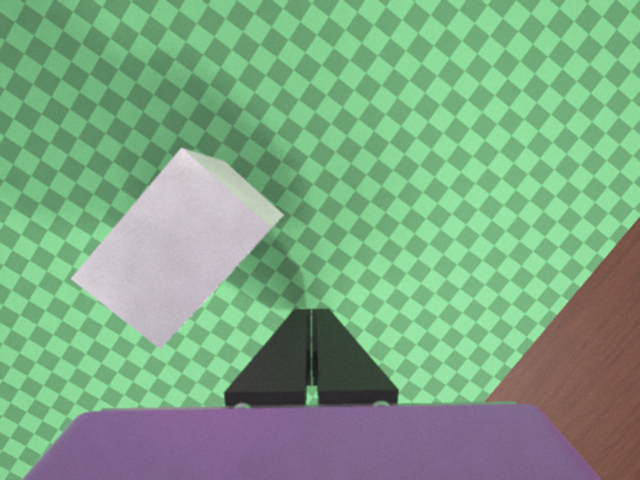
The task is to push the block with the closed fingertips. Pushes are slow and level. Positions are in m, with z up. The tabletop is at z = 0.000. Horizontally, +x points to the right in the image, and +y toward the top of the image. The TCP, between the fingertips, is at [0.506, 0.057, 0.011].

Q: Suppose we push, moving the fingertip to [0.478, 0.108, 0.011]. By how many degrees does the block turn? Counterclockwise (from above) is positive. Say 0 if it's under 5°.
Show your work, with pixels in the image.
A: The push goes from [311, 323] to [241, 204].
In the image, it goes mostly up.
The center of mass is at [197, 240]. Projected to the push's height, it's at [207, 236].
The push's line passes right of the center of mass.
Pushing up, right of the center of mass, turns it counterclockwise.
Answer: 41
